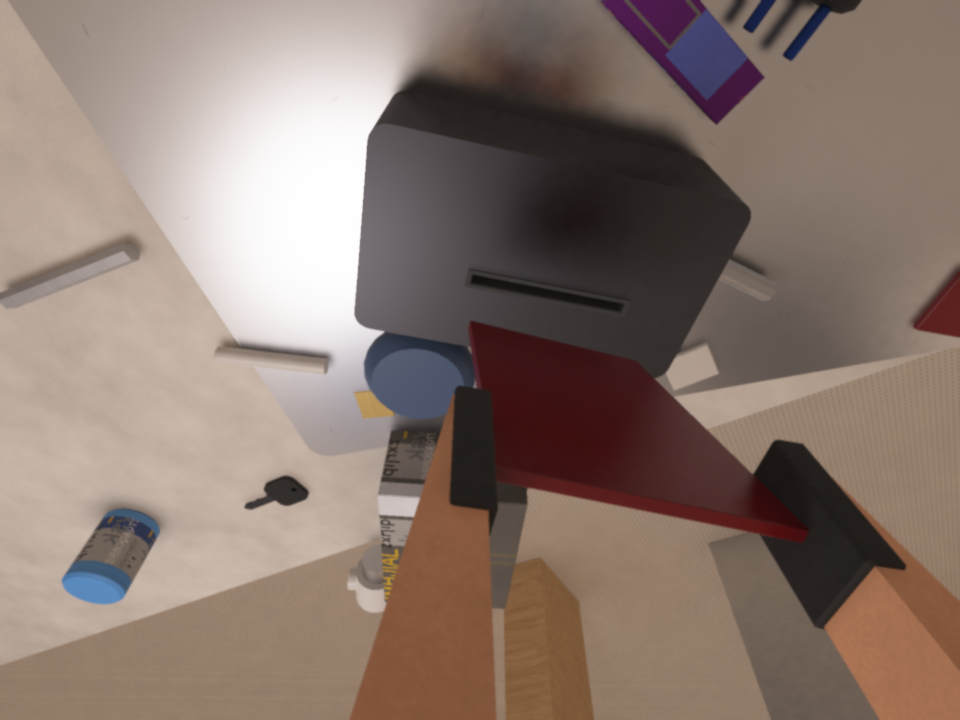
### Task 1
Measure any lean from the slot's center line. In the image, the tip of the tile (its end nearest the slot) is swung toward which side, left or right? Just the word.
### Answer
left
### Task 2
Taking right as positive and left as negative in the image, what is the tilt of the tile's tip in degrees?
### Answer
-8°
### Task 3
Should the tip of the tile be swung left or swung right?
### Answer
It should be swung right.
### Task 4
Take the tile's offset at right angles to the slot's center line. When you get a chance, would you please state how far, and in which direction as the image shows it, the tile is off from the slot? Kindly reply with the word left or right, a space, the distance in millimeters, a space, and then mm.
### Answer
left 1 mm
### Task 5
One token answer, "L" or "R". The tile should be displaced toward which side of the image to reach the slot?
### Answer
R
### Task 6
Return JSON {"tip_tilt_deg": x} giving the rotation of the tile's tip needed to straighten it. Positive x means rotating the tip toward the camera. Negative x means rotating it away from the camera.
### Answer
{"tip_tilt_deg": 18}
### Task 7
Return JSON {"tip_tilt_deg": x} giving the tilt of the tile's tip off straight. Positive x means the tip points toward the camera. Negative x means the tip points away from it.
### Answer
{"tip_tilt_deg": -18}
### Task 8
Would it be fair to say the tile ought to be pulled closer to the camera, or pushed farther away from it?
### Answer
pulled
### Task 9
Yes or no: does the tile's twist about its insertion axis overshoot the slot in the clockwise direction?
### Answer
Yes
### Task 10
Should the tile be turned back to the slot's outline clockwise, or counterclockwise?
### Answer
counterclockwise
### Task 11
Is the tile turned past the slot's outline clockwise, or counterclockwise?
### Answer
clockwise
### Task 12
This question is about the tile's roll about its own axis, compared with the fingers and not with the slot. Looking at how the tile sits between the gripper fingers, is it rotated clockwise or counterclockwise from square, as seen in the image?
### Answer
Clockwise
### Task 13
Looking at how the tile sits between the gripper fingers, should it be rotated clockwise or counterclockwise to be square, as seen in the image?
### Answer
Counterclockwise
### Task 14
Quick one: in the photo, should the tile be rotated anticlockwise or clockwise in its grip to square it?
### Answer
It should be rotated anticlockwise in its grip.
